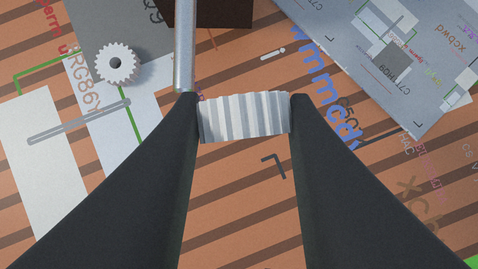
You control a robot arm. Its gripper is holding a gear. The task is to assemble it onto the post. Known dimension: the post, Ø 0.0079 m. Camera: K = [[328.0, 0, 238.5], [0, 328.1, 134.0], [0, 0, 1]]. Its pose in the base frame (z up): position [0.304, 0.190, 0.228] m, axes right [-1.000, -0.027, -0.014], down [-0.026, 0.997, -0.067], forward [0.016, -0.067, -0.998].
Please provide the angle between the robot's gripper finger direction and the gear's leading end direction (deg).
49 degrees

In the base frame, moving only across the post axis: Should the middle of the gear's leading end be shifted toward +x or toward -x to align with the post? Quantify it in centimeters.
+x, 2.16 cm

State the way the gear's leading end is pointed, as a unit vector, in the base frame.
[0.15, -0.99, 0.06]

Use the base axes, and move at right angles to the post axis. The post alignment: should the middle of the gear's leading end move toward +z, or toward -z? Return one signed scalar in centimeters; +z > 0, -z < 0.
-1.98

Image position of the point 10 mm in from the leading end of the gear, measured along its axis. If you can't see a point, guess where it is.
[246, 131]

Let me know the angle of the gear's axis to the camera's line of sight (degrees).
83 degrees

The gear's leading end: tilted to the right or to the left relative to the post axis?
left

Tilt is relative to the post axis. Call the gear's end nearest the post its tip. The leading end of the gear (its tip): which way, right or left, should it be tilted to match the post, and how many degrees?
Right, 8°

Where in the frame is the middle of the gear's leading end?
[241, 99]

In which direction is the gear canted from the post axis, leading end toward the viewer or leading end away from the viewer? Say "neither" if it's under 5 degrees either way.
neither

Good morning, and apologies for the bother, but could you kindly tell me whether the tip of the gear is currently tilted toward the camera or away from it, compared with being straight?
Toward

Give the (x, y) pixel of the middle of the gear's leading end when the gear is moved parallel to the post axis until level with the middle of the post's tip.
[242, 82]

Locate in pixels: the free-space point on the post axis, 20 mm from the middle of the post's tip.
[181, 148]

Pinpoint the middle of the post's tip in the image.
[183, 93]

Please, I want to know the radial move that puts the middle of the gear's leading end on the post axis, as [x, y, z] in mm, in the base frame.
[21.6, 0.2, -19.8]

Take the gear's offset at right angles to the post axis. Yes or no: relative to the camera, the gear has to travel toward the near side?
No
